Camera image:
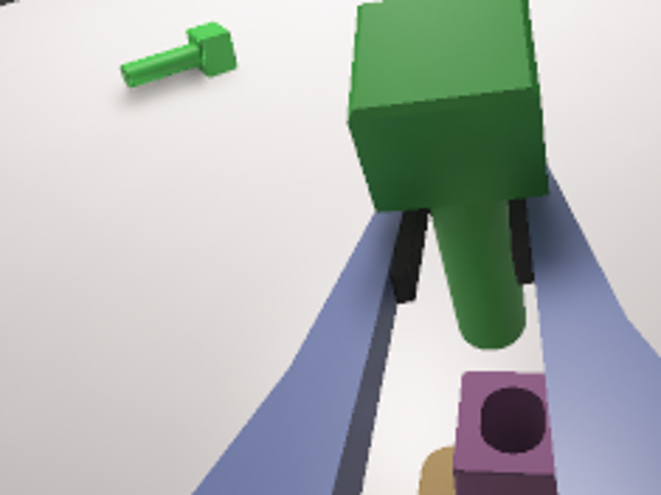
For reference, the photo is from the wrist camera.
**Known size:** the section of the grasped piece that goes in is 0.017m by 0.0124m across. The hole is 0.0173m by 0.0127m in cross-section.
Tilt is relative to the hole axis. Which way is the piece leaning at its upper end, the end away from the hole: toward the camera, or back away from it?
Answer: Toward the camera

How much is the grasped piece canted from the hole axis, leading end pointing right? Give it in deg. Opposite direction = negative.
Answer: 4

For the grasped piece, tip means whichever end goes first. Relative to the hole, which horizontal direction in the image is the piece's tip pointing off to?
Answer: Right

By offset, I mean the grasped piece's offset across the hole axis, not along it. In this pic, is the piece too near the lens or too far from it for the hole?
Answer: Too far

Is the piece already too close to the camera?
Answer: No

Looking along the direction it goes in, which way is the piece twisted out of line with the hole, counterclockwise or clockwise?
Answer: It's twisted 4° counterclockwise out of line.

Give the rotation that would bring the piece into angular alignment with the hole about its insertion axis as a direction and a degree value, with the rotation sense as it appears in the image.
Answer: clockwise 4 deg

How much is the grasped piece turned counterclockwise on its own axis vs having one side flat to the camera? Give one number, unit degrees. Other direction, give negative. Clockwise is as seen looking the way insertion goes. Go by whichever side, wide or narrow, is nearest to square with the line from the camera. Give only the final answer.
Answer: -6

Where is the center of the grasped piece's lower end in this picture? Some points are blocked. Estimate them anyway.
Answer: x=491, y=312

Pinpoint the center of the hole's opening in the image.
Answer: x=512, y=419

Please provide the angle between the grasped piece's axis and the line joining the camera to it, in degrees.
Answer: 34

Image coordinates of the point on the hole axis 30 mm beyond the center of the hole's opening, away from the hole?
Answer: x=507, y=302

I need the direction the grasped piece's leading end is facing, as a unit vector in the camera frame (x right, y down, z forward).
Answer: [0.19, 0.66, 0.72]

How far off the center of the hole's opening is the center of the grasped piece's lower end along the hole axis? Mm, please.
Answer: 26.8 mm

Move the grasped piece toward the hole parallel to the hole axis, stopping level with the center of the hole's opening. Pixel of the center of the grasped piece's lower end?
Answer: x=498, y=414

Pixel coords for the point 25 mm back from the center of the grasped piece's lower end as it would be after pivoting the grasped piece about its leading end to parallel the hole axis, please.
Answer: x=484, y=198

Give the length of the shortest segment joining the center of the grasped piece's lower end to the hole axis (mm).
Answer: 3.2
